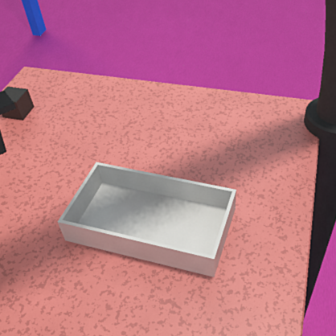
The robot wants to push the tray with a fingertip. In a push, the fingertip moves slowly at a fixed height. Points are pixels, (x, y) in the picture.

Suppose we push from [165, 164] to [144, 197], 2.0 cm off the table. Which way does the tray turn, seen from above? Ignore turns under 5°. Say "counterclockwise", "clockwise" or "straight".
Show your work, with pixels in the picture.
In the picture, it goes mostly down.
The center of mass is at [151, 218]. Projected to the push's height, it's at [150, 213].
The push's line passes left of the center of mass.
Pushing down, left of the center of mass, turns it counterclockwise.
Answer: counterclockwise
